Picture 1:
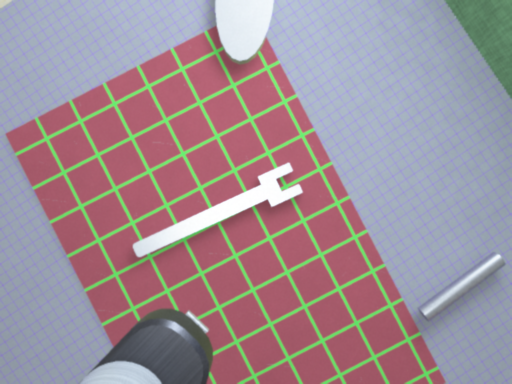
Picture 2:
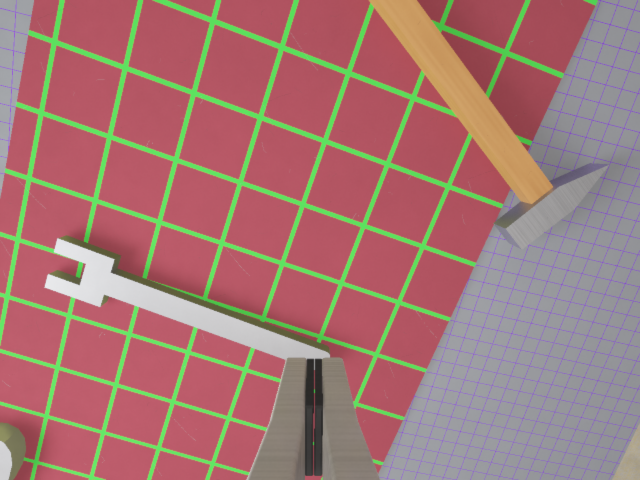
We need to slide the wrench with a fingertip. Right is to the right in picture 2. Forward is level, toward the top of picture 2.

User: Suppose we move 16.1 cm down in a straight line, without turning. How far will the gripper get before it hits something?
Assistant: All the way
